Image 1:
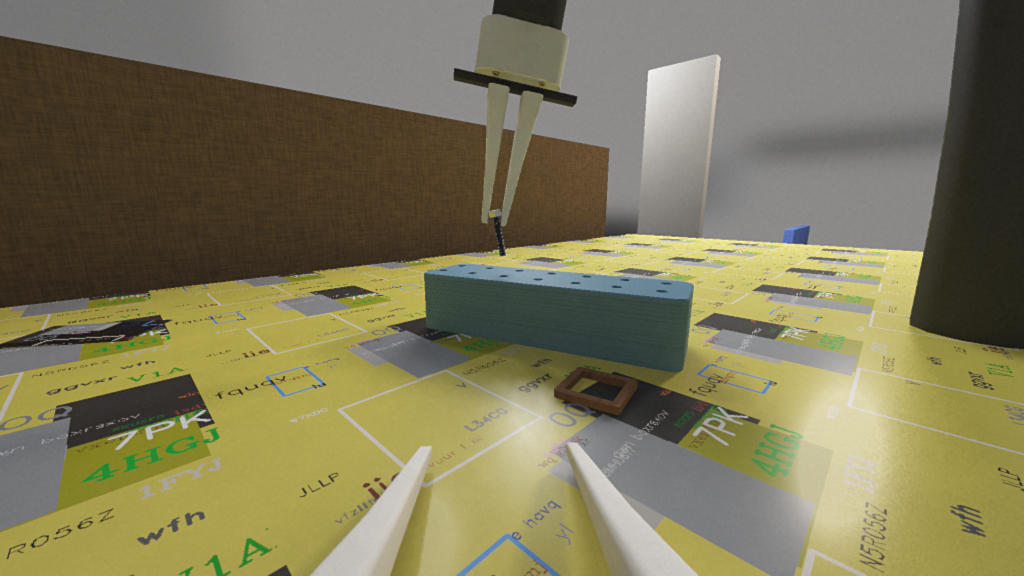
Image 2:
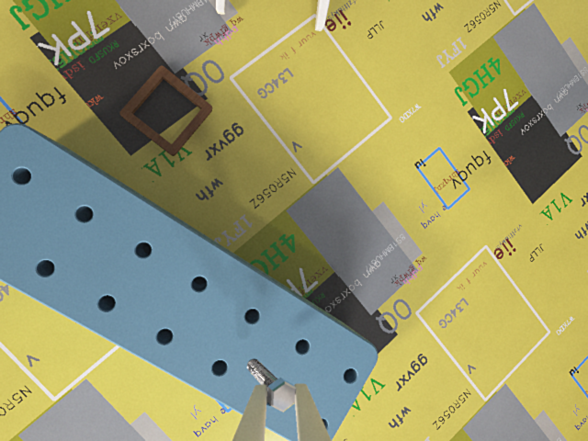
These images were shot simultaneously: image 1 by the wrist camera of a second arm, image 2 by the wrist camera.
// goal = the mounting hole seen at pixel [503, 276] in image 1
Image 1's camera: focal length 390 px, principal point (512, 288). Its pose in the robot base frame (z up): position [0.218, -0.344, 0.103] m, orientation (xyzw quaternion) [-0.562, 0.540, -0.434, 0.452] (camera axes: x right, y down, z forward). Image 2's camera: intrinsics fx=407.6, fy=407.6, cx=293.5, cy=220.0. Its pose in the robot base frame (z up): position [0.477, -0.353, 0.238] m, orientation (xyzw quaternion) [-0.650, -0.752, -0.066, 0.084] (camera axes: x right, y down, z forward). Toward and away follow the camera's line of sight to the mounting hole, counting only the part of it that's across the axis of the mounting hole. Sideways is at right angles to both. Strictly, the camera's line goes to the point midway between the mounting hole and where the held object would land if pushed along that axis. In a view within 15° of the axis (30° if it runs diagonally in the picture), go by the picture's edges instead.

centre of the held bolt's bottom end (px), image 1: (503, 255)
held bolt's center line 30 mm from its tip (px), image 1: (496, 219)
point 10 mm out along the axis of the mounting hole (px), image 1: (503, 263)
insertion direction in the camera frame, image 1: [0.00, 0.98, 0.21]
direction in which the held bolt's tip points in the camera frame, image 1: [0.18, 0.95, 0.24]
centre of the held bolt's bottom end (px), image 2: (253, 365)
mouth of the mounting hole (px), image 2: (252, 316)
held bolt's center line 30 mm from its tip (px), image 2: (277, 390)
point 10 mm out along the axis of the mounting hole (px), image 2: (255, 321)
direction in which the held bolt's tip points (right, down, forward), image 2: [-0.39, 0.02, 0.92]
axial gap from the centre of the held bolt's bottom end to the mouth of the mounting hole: 13.5 mm
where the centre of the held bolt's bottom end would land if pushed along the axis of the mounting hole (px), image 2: (249, 355)
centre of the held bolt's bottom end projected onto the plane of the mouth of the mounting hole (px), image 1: (503, 271)
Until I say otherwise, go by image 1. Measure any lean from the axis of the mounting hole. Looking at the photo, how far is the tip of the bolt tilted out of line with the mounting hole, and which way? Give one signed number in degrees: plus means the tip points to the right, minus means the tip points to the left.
11°
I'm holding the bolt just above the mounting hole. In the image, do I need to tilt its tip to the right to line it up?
No
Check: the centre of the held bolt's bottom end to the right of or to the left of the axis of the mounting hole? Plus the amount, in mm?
left, 0.3 mm
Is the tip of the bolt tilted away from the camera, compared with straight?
Yes
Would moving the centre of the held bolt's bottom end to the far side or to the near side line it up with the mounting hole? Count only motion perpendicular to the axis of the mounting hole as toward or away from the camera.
near side
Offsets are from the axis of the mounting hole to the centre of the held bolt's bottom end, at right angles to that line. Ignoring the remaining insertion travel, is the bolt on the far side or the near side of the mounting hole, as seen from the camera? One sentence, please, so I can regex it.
It is on the far side.
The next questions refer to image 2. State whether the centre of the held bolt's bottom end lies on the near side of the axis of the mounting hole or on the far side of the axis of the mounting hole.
far side
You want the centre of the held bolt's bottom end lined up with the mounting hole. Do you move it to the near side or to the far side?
near side
